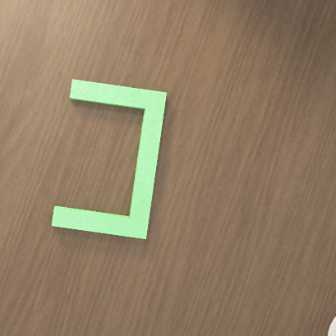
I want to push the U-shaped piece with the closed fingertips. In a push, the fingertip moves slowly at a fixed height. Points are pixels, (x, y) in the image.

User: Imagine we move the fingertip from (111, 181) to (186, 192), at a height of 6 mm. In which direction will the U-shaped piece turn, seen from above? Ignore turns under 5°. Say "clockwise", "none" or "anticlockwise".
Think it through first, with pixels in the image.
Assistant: In the image, it goes mostly right.
The center of mass is at (122, 160).
The push's line passes below the center of mass.
Pushing right, below the center of mass, turns it counterclockwise.
Answer: anticlockwise
